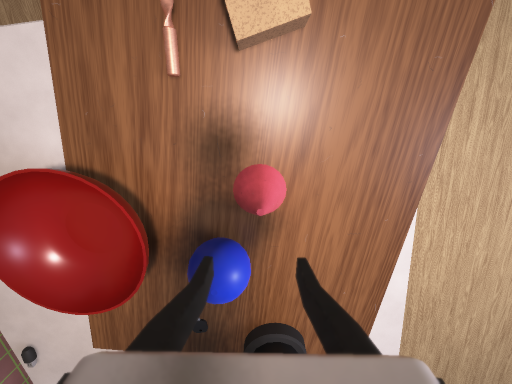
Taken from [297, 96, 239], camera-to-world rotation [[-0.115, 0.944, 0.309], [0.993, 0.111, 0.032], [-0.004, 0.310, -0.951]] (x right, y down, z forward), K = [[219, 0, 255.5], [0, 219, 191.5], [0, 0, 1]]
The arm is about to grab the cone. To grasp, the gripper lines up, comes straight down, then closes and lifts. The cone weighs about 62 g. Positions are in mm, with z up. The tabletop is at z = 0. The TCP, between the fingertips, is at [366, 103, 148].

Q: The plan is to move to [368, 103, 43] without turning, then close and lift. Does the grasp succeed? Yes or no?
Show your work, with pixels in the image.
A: Open fingertips: [234, 198] and [277, 199]
Their height above the table: 43 mm
Way in: clear.
The fingers overlap it by 20 mm from their tips.
Width at the pads: 23 mm
Once gripped, the pads press on it about 25° from head-on.
Weight: about 62 g
Center of mass: [259, 195], 5 mm horizontally from the middle of where it's gripped
The pads can hold that.
Answer: Yes

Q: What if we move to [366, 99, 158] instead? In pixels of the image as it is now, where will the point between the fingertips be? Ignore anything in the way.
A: [245, 280]

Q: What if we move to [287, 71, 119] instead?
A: [209, 92]

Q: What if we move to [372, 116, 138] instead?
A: [276, 267]

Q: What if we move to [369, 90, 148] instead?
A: [227, 270]

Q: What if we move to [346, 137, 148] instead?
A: [330, 239]

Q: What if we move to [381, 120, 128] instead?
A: [279, 269]

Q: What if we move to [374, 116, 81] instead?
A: [269, 223]

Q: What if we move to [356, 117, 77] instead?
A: [273, 201]
